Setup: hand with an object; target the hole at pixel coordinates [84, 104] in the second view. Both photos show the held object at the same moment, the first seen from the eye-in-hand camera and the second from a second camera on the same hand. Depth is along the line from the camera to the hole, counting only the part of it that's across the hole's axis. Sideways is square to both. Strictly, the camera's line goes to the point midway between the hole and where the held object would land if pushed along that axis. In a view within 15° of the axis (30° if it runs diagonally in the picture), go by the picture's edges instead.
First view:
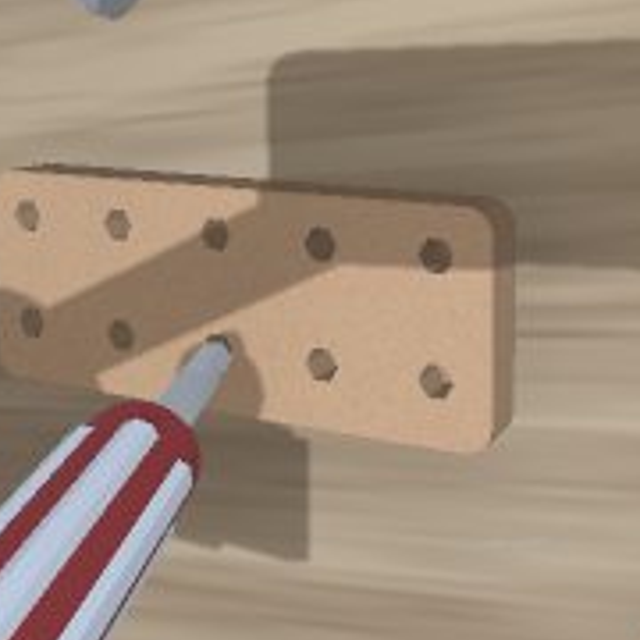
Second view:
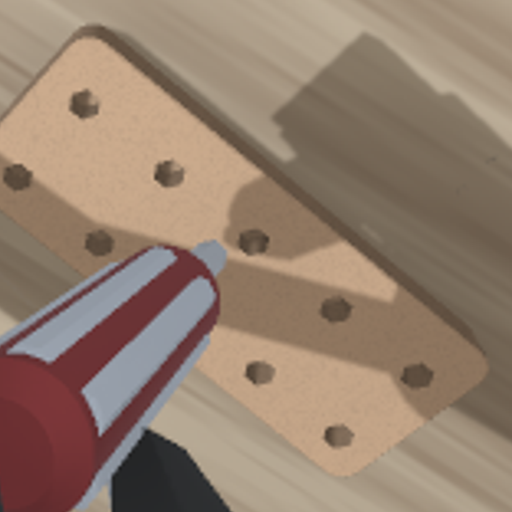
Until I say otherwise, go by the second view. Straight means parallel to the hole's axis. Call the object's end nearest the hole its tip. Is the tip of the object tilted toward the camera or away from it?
away
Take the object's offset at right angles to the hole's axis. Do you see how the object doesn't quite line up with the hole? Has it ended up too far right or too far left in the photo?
It's ended up too far right.
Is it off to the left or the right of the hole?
right
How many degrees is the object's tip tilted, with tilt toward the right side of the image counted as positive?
14°
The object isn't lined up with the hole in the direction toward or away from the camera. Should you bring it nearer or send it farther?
Nearer
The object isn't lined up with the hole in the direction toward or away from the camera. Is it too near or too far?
Too far
